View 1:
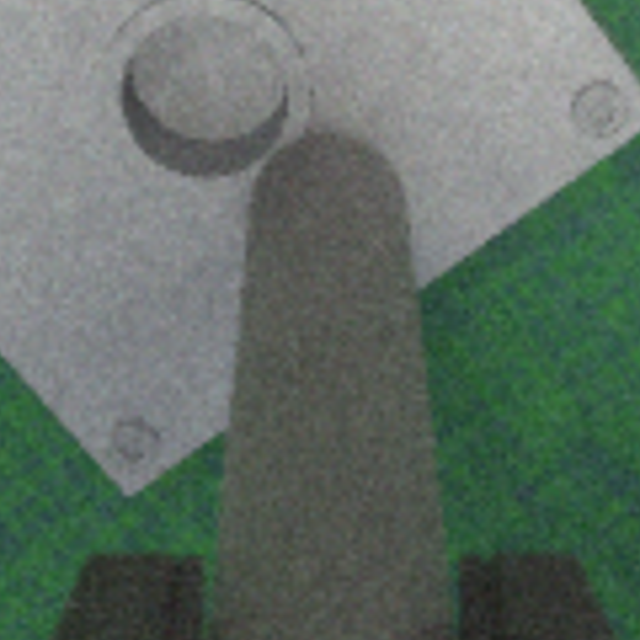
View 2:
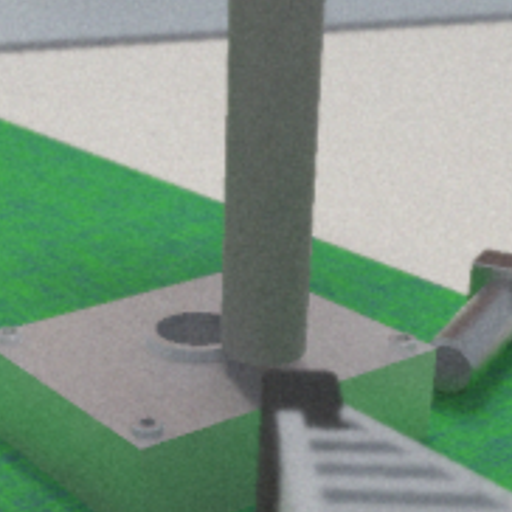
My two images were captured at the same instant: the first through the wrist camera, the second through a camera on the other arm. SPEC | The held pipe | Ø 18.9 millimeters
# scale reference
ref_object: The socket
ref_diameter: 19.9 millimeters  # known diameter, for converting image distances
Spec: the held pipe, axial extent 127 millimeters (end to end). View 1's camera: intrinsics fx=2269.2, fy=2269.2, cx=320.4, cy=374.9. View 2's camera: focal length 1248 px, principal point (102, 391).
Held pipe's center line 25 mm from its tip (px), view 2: (267, 241)
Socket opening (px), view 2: (198, 328)
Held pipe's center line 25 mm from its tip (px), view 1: (328, 281)
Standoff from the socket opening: 1.1 mm
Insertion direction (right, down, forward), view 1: [0.00, -0.38, 0.93]
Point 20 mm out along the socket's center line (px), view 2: (199, 246)
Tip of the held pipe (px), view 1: (327, 209)
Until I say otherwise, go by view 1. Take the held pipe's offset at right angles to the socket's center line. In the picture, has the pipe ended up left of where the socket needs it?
No
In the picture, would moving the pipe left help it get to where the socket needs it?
Yes
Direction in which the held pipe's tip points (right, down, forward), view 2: [0.02, 0.90, 0.44]
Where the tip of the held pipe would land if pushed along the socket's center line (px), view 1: (327, 206)
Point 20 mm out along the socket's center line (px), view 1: (196, 146)
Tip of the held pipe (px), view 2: (263, 348)
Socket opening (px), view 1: (204, 97)
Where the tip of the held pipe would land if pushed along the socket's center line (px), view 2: (263, 352)
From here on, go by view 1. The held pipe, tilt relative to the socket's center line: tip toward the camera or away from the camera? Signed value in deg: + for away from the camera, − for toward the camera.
0
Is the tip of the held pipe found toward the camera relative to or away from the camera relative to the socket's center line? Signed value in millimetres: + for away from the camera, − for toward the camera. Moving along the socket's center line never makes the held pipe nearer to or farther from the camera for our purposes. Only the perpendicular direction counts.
12.2
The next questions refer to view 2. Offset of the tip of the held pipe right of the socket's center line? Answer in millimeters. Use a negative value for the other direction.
14.8
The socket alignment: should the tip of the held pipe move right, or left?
Left
